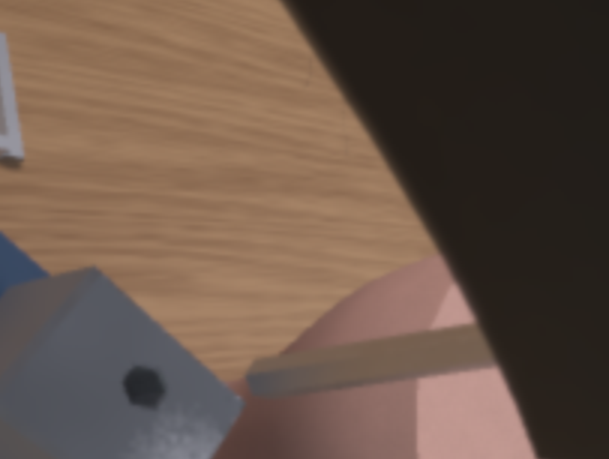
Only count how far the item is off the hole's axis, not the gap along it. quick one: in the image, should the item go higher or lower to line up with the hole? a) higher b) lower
a
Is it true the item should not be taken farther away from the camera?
Yes
